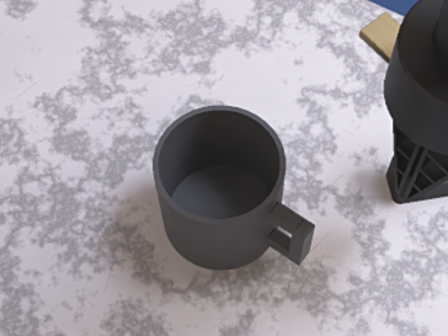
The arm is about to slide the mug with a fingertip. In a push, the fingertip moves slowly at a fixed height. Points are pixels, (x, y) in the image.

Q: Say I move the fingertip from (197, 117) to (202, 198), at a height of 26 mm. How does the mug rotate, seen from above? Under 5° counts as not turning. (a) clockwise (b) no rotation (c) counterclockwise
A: c
